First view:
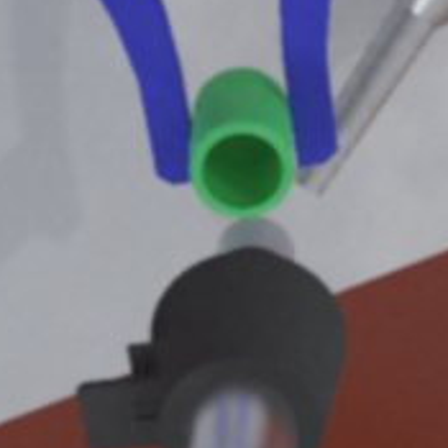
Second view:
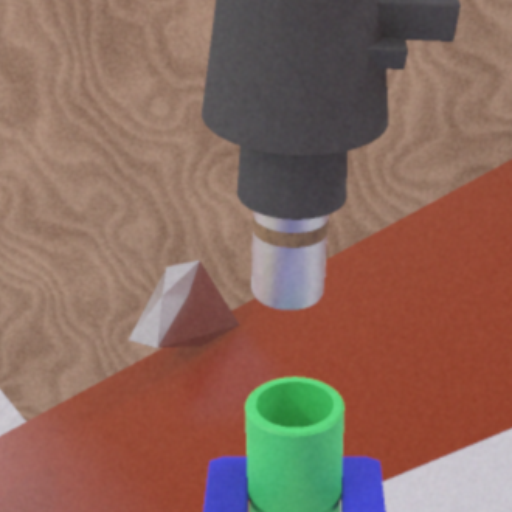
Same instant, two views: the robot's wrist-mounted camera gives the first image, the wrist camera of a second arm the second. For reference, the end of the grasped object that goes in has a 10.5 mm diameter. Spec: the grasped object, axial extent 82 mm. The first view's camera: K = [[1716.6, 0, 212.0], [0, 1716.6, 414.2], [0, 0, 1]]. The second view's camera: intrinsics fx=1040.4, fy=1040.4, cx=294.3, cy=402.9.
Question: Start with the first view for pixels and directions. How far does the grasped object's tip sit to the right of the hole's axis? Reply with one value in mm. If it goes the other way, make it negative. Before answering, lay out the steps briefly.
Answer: Tip at [255, 250], hole at [242, 171]
Gap along the axis ≈ 17.2 mm
Pushed straight in, it lands at [253, 198]
Its miss has a component of 11.0 px right
Scale that way ≈ 6.94 px/mm
Offset = 11.0 / 6.94 = 1.6 mm
Answer: +1.6
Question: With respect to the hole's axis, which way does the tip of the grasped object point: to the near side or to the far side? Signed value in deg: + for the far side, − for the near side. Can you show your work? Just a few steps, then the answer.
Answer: Tip at [255, 250]
50 mm back along its center line: [240, 436]
If it were straight, that would be at [261, 447]
The difference has a component of 10.3 px to the near side
At about 7.62 px/mm, that's 10.3 / 7.62 = 1.4 mm
Its tail end leans asin(1.4 / 50) = 2° that way, so its tip points to the far side
Answer: +2
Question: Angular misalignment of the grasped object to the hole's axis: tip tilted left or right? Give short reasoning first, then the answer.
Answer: Tip at [255, 250]
50 mm back along its center line: [240, 436]
If it were straight, that would be at [261, 447]
The difference has a component of 20.6 px left
At about 9.01 px/mm, that's 20.6 / 9.01 = 2.3 mm
Its tail end leans asin(2.3 / 50) = 3° that way, so its tip points right
Answer: right
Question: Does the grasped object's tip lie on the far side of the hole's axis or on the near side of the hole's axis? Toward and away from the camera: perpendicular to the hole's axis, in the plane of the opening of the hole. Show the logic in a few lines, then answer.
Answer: The first view: tip at [255, 250], hole at [242, 171]
The second view: tip at [287, 291], hole at [294, 404]
Let g be the gap along the axis, d the offset away from the first view's camera, and s the offset to the right in the first view
s ≈ 1.6 mm
In the first view it looks 10.6 mm out along the axis: 0.39 g + 0.92 d - 0.01 s = 10.6
In the second view it looks 16.5 mm out along the axis: 0.81 g + 0.59 d + 0.07 s = 16.5
Solving: g = 17.1 mm, d = 4.3 mm
Answer: far side
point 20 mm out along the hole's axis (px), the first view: [243, 231]
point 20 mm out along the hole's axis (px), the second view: [294, 289]
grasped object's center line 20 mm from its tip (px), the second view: [293, 163]
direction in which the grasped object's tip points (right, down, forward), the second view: [-0.04, 0.79, 0.62]
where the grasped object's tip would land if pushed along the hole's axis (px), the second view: [288, 387]
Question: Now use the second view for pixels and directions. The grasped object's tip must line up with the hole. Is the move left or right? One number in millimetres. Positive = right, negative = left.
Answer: +1.0
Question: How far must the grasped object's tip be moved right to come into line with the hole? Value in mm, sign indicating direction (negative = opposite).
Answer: +1.0
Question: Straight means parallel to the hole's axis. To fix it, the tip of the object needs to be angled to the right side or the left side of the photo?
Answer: It needs to be angled to the right side.
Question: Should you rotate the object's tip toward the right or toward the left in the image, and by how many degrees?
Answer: Toward the right, 2°
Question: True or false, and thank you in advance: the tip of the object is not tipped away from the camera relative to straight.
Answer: False
